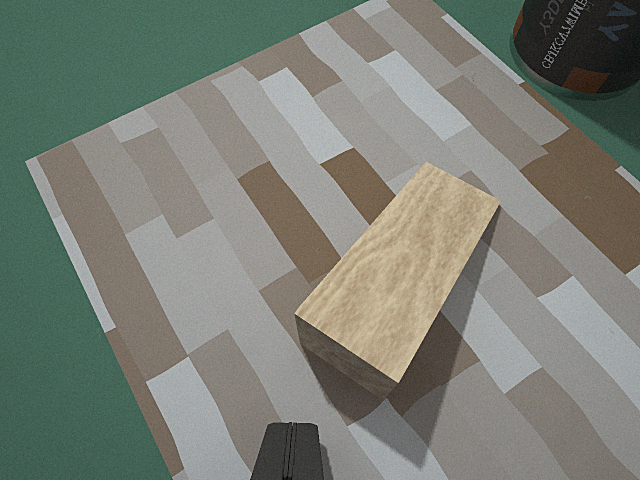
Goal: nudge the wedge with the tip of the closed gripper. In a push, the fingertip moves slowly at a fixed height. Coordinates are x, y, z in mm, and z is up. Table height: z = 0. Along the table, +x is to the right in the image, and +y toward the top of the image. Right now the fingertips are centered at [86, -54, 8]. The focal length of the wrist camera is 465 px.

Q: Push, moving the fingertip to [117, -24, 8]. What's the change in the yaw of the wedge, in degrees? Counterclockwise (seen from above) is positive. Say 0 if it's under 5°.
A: 13

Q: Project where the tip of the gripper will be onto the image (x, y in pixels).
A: [383, 337]

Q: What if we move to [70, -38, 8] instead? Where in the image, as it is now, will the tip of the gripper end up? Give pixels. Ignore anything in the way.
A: [247, 377]
